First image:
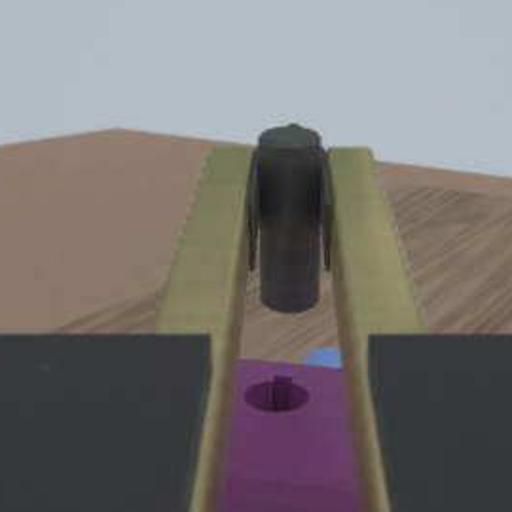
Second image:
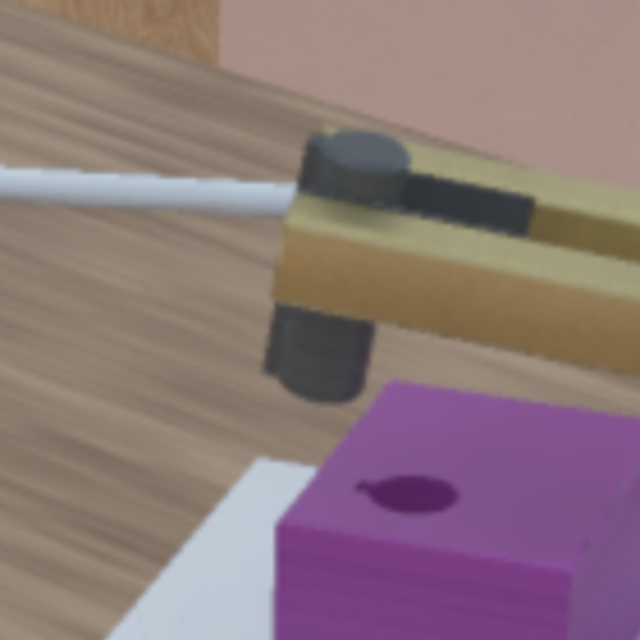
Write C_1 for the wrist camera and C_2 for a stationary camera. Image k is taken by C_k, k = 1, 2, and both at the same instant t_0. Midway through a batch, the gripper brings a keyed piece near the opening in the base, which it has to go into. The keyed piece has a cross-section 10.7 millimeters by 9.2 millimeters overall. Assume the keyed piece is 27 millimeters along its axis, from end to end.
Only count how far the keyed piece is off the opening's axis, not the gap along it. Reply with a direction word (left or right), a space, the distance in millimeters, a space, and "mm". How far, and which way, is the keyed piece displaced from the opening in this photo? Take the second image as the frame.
left 10.3 mm

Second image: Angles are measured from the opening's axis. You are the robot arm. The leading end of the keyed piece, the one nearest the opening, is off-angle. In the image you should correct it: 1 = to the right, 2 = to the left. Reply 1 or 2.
1

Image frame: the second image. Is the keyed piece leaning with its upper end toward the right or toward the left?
Its upper end is leaning toward the right.

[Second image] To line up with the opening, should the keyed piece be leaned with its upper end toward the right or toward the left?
Its upper end should be leaned toward the left.

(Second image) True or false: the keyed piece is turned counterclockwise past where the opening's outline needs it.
True

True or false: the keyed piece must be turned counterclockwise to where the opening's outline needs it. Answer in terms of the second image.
False

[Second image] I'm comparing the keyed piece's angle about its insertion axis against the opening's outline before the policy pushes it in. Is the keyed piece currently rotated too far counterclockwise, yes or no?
Yes.

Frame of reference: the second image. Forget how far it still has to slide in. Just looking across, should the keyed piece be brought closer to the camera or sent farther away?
closer

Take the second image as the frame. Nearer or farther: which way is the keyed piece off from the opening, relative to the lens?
Farther

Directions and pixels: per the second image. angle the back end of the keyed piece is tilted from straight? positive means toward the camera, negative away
+2.2°

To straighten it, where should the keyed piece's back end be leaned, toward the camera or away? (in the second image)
It should be leaned away from the camera.

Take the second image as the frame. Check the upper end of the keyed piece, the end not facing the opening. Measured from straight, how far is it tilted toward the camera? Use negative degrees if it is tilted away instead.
2.2°
